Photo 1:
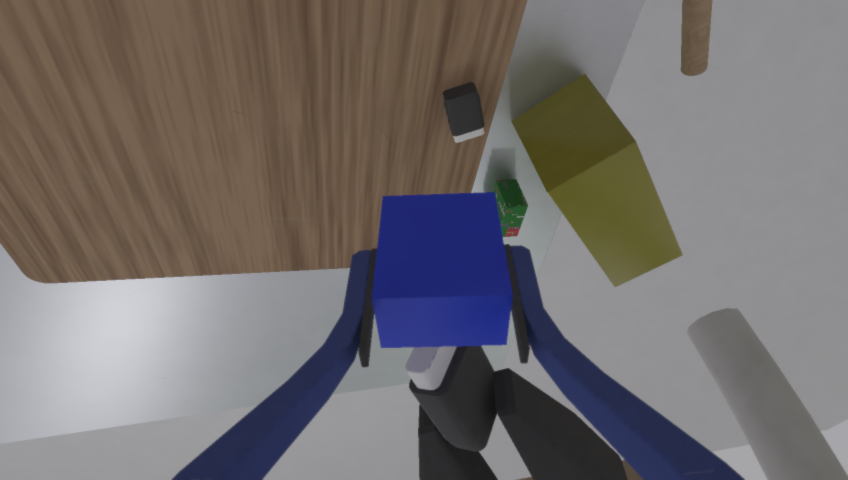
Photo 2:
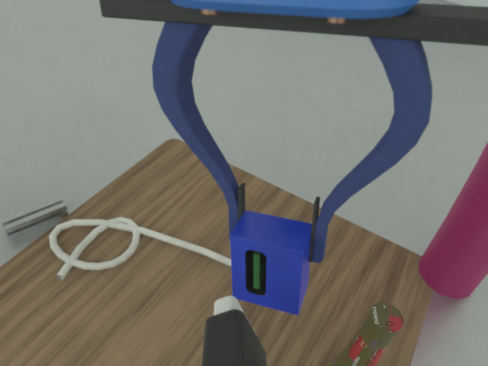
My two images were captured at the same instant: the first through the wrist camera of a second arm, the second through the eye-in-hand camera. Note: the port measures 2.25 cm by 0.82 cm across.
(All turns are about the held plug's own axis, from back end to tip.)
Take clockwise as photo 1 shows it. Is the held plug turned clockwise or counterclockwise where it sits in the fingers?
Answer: clockwise
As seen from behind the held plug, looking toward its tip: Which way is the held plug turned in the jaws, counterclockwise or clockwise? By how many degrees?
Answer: counterclockwise, 23.3°
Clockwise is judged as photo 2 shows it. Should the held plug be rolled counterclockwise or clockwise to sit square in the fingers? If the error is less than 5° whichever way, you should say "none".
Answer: clockwise
